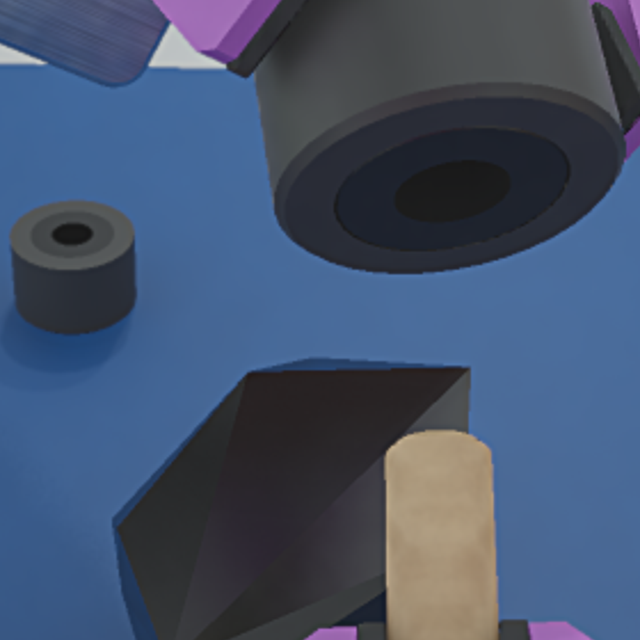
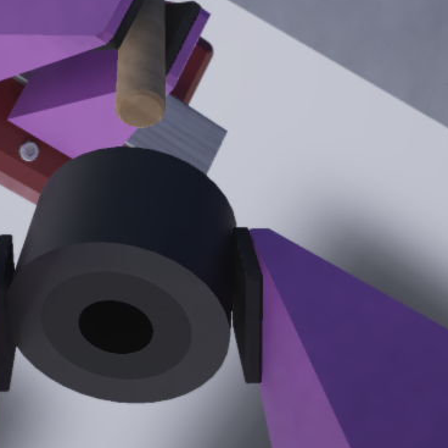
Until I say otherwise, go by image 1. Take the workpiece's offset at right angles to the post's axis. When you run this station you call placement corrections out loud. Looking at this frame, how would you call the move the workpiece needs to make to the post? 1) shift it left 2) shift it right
1

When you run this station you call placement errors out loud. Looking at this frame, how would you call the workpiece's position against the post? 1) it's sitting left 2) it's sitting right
2

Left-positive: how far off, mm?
-1.8 mm

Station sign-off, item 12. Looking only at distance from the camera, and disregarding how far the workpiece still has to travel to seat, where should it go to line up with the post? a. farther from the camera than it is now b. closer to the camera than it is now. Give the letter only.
a

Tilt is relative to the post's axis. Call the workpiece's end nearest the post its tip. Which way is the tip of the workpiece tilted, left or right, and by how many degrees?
Right, 8 degrees

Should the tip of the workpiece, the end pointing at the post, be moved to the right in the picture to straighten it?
No

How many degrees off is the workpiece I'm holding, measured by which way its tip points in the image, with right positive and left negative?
8°
